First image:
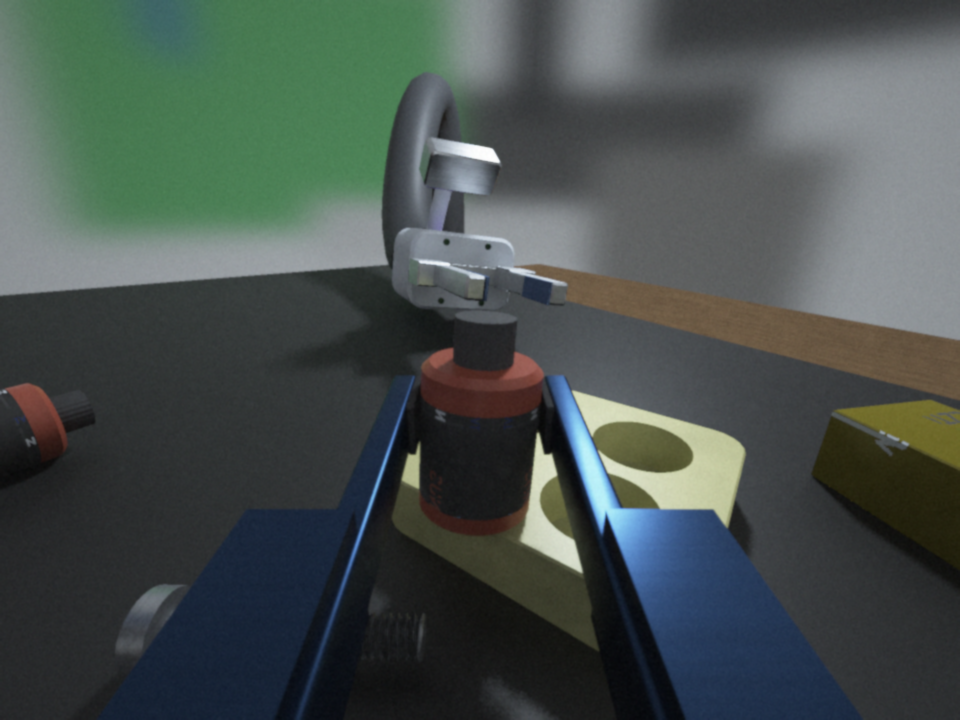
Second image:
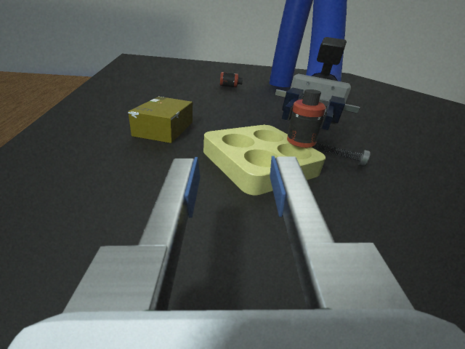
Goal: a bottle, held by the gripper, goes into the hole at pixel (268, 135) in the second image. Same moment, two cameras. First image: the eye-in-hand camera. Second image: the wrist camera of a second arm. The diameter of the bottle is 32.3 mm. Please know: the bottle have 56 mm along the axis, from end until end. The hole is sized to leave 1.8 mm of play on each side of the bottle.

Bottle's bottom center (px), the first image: [473, 503]
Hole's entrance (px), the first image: [599, 505]
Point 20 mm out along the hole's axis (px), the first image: [608, 447]
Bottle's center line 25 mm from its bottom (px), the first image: [478, 426]
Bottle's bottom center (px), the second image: [300, 142]
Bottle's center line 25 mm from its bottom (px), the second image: [305, 121]
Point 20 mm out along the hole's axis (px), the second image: [271, 119]
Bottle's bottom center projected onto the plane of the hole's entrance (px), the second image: [300, 143]
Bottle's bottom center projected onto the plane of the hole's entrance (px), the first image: [473, 506]
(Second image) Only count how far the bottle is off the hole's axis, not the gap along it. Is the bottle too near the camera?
Yes
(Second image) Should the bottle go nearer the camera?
No
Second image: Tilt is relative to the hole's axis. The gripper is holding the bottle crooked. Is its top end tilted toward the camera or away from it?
toward
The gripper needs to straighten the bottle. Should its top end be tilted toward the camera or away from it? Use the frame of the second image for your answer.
away
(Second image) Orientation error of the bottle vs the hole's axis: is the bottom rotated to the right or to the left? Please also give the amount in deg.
3° right
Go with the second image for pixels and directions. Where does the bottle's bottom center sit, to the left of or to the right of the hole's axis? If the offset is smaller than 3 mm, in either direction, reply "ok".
Right
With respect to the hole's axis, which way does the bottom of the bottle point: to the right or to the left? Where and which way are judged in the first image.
Left
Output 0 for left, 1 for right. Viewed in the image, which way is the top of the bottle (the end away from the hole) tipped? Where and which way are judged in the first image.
1
